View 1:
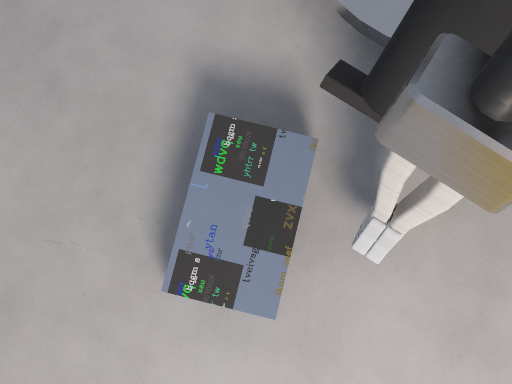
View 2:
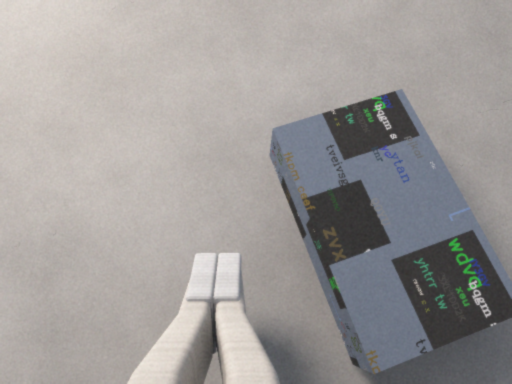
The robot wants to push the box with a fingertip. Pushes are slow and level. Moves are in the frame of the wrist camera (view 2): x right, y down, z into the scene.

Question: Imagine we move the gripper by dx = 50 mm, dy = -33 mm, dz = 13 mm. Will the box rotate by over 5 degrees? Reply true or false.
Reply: true

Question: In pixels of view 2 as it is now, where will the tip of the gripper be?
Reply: (362, 179)

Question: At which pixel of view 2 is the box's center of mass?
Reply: (378, 221)

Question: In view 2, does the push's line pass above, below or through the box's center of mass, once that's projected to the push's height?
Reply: Above it

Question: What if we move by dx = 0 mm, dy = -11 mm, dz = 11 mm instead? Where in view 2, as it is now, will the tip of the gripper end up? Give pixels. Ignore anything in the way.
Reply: (222, 242)

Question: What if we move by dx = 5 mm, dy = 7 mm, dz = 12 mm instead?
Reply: (238, 290)
